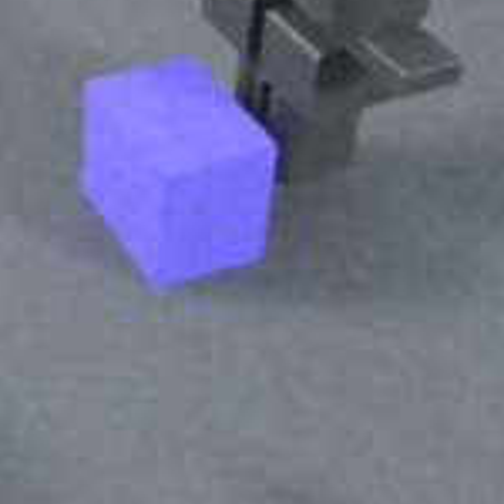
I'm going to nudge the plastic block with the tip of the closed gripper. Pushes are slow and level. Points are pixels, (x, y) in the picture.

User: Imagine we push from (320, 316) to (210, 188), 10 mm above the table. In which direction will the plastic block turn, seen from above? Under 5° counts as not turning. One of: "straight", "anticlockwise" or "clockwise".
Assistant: anticlockwise
